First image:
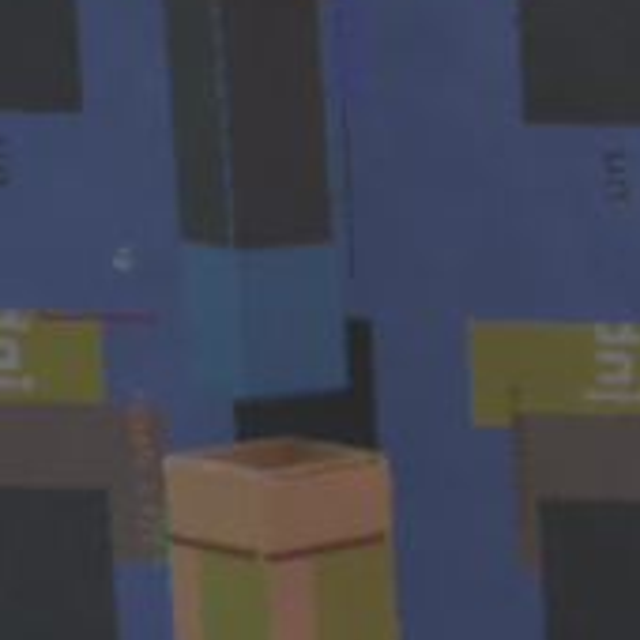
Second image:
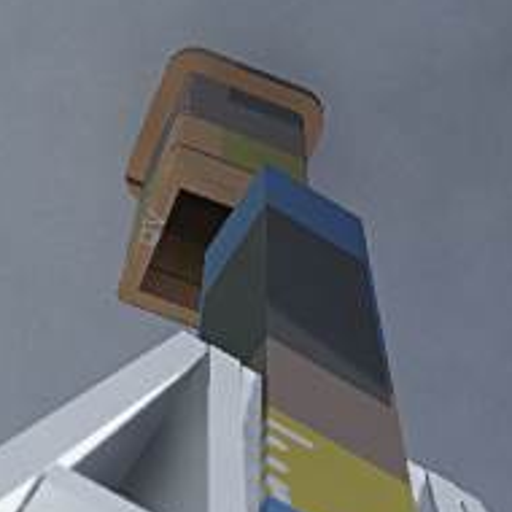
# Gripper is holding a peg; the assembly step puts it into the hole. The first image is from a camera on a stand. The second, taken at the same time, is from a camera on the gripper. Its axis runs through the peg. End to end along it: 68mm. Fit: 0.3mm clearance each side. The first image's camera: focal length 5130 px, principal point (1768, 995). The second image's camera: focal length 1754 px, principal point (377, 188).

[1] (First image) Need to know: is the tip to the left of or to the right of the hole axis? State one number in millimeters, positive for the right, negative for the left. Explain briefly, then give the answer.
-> Tip at (269, 391), hole at (276, 455)
Gap along the axis ≈ 4.1 mm
Pushed straight in, it lands at (272, 440)
Its miss has a component of 2.9 px to the left
Scale that way ≈ 12.71 px/mm
Offset = 2.9 / 12.71 = 0.2 mm
Final answer: -0.2

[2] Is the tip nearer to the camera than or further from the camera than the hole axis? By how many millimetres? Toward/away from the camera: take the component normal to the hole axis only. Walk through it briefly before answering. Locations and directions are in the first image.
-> The first image: tip at (269, 391), hole at (276, 455)
The second image: tip at (283, 233), hole at (213, 259)
Let g be the gap along the axis, d the offset away from the first image's camera, and s the offset to the right in the first image
s ≈ -0.2 mm
In the first image it looks 5.3 mm out along the axis: 0.98 g + 0.18 d = 5.3
In the second image it looks 5.4 mm across the axis (right is positive): 0.81 d + 0.59 s = 5.4
Solving: g = 4.2 mm, d = 6.8 mm
Final answer: further, 6.8 mm

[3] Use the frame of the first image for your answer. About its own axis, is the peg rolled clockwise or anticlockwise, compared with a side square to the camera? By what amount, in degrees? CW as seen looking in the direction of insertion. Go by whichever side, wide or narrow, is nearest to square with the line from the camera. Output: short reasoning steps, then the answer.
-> Across its tip, its midline runs from (224, 396) to (313, 386)
Square to the camera, that would run from (218, 392) to (319, 389)
So it's rolled about 28° anticlockwise
Final answer: anticlockwise, 28°

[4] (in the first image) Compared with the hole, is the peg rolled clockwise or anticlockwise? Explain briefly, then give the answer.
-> Across its tip, its midline runs from (224, 396) to (313, 386)
Matched to the hole, that would run from (229, 397) to (308, 385)
So it's rolled about 10° clockwise
Final answer: clockwise

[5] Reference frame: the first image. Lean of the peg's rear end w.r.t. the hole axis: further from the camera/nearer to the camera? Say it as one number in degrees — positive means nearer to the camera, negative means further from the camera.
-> -1

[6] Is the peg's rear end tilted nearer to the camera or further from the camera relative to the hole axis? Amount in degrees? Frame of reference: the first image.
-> further, 1°
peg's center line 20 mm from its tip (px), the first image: (252, 146)
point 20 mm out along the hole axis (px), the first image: (261, 208)
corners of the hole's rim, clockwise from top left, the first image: (187, 455), (286, 440), (364, 455), (265, 471)
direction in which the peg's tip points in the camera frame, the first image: [-0.01, 0.96, 0.27]
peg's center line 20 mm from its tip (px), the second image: (286, 319)
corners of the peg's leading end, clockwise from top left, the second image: (268, 168), (351, 219), (298, 297), (215, 248)
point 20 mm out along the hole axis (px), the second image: (204, 350)
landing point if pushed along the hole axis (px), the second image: (283, 218)

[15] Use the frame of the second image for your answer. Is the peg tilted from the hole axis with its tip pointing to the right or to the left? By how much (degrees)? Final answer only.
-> 0°
